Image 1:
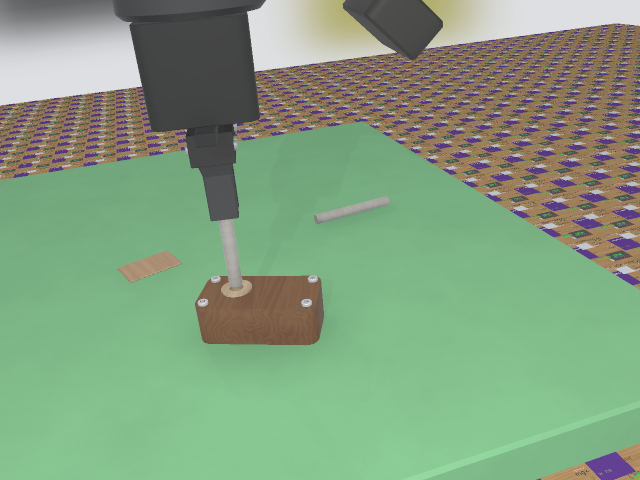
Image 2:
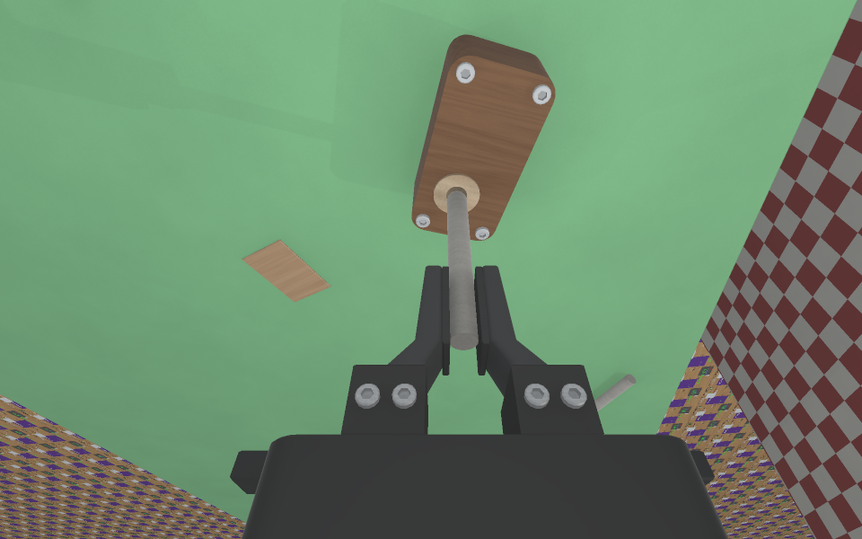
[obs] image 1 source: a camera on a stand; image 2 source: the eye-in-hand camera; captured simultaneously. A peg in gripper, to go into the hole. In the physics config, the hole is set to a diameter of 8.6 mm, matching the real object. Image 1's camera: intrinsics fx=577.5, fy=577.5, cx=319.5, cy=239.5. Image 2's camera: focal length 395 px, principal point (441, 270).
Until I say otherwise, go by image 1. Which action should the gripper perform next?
It's lined up and straight, so push it straight in.
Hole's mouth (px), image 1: (236, 287)
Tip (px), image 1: (236, 287)
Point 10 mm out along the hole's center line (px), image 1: (234, 273)
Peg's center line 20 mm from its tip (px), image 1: (231, 259)
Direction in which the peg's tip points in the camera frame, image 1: [0.08, 0.89, 0.44]
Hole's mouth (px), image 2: (456, 195)
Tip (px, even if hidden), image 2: (456, 195)
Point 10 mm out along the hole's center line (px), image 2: (457, 209)
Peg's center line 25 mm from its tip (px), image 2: (458, 233)
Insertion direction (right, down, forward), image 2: [0.00, -0.70, 0.72]
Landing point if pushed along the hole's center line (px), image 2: (456, 195)
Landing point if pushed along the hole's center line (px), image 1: (236, 287)
